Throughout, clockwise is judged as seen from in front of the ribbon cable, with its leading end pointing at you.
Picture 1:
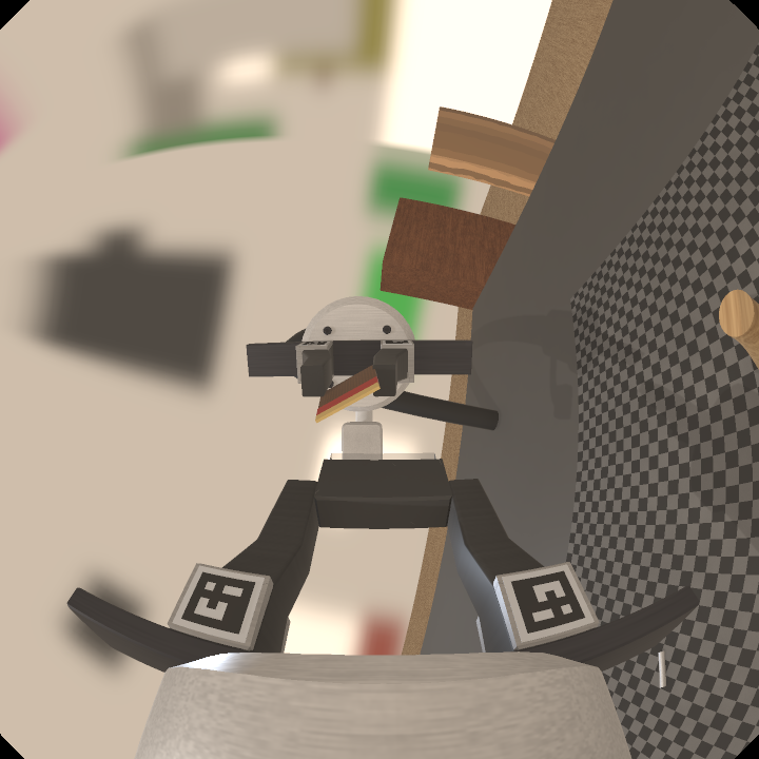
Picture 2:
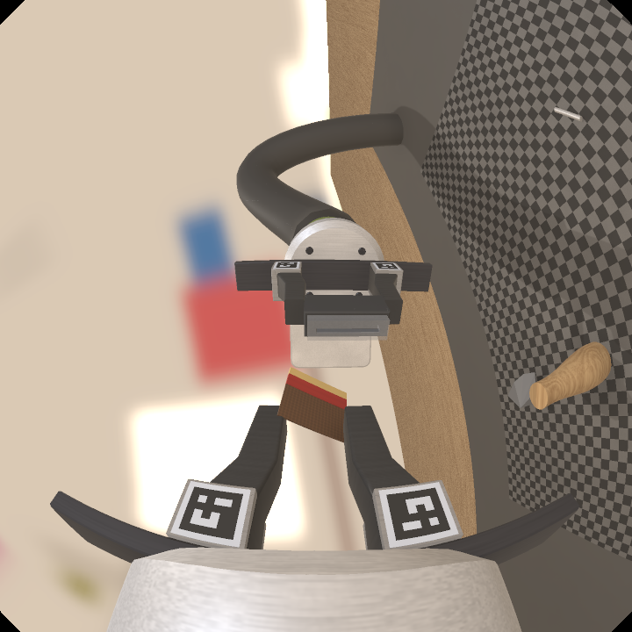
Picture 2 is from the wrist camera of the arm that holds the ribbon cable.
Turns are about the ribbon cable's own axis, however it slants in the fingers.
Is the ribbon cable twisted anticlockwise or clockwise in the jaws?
Anticlockwise
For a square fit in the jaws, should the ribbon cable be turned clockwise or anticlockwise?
Clockwise
